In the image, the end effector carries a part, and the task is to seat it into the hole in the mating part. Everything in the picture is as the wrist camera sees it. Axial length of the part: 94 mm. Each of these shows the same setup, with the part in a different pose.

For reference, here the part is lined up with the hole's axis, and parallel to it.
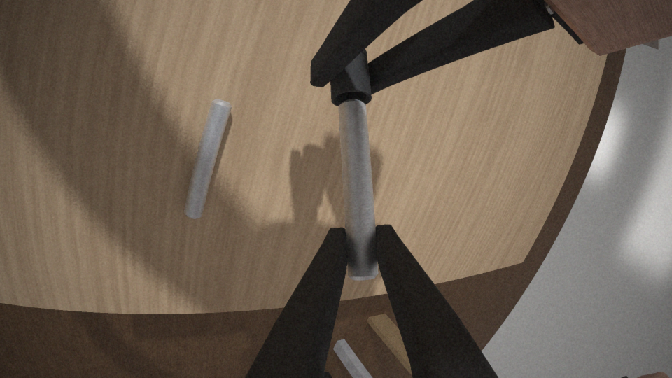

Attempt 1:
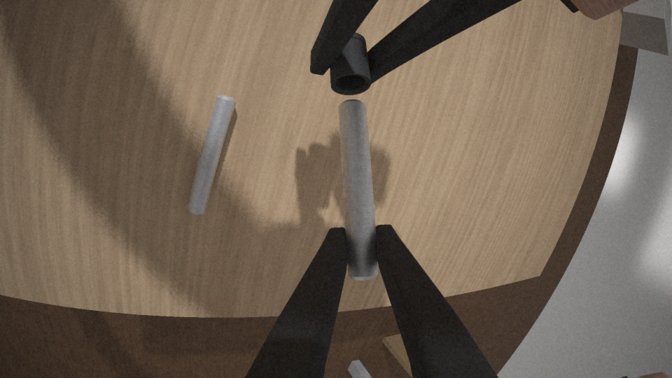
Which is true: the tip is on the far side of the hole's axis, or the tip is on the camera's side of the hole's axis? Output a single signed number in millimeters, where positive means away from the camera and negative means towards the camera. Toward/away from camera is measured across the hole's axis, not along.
3.5
